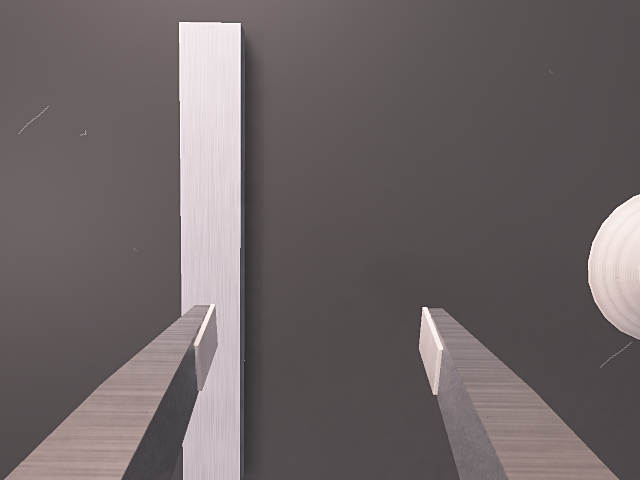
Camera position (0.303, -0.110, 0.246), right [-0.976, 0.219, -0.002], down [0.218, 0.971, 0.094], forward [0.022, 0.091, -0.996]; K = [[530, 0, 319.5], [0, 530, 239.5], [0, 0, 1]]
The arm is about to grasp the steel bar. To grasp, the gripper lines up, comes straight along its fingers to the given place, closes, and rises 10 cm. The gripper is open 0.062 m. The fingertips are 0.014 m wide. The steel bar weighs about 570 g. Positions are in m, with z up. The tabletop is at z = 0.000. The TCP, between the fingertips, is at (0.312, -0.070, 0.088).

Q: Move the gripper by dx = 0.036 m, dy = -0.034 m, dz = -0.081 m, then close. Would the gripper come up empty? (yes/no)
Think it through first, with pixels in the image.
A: Open fingertips: (157, 225) and (294, 227)
Their height above the table: 0.007 m
Way in: clear.
The fingers overlap it by 0.008 m from their tips.
Width at the pads: 0.026 m
Once gripped, the pads press on it head-on.
Weight: about 570 g
Center of mass: (213, 263)
The pads can hold that.
Answer: no

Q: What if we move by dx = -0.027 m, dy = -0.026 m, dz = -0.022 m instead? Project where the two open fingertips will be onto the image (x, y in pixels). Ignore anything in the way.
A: (286, 217) and (469, 220)

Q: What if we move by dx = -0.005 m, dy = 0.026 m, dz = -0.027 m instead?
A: (261, 372) and (434, 374)
